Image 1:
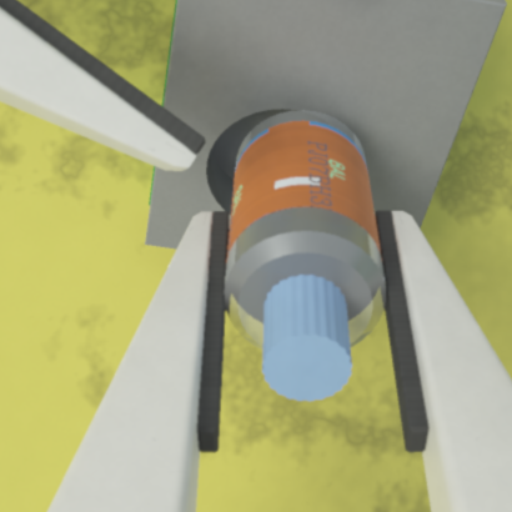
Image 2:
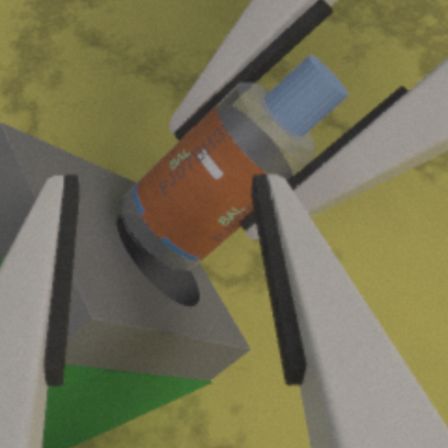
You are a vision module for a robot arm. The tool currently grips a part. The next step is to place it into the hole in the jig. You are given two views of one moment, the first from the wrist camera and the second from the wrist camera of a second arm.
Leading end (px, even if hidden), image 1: (300, 163)
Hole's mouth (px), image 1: (280, 173)
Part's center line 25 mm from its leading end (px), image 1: (303, 246)
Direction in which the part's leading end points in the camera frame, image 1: [0.02, -0.55, 0.84]
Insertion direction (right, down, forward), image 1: [0.00, -0.63, 0.77]
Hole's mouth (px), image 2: (159, 258)
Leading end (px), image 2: (153, 235)
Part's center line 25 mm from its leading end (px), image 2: (232, 163)
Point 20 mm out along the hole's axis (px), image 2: (223, 202)
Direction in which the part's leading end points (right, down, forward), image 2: [-0.65, 0.63, 0.41]
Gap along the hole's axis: 4 mm
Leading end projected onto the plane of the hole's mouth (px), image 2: (141, 246)
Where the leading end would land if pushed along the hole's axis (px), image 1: (299, 151)

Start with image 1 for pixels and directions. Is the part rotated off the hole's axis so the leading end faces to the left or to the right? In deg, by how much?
1 deg right

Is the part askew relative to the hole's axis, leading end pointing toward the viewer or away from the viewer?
Away

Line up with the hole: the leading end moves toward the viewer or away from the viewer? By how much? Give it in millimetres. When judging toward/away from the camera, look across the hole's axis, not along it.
5 mm away

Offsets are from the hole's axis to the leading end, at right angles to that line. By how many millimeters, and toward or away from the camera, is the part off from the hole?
5 mm toward the camera.

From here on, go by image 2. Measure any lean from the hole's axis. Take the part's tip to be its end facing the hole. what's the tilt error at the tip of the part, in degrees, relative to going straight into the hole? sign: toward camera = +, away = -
-6°

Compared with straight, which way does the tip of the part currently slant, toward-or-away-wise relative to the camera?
Away from the camera

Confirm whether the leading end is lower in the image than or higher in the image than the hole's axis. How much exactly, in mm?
5 mm higher

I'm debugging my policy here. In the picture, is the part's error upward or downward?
Upward
